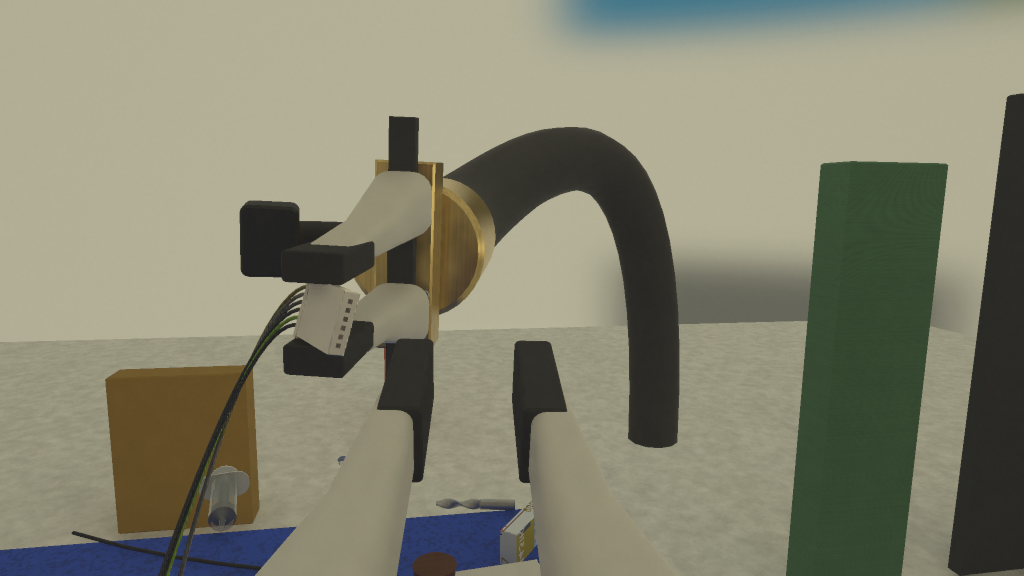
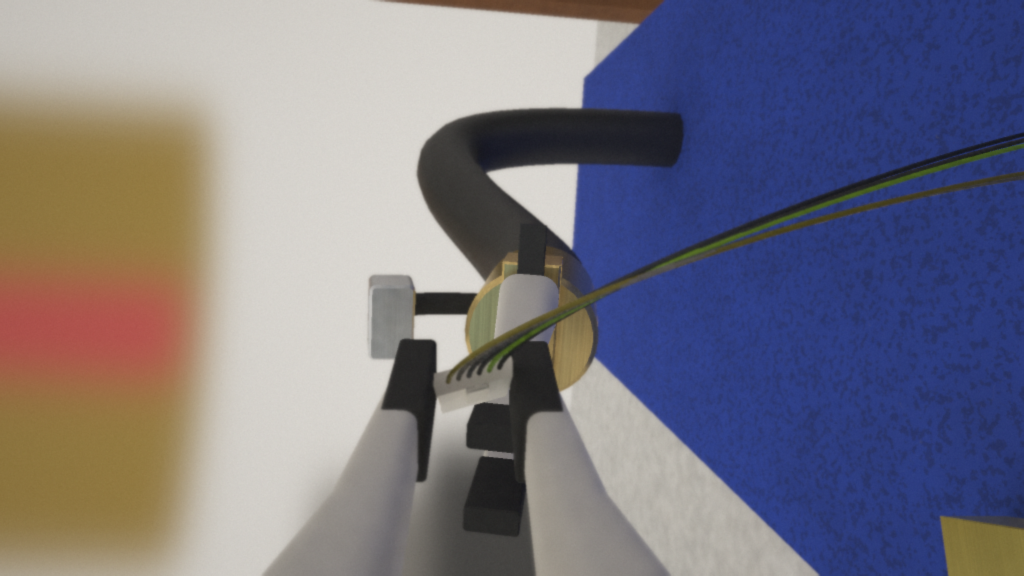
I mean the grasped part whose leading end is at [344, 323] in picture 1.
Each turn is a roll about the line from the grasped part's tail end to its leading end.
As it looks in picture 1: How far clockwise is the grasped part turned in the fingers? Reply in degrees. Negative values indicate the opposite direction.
17
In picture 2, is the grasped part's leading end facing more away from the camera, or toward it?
away
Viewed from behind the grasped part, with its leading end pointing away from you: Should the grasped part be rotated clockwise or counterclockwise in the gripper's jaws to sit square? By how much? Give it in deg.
clockwise, 17°
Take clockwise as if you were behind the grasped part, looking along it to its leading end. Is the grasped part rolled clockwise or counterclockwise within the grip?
counterclockwise
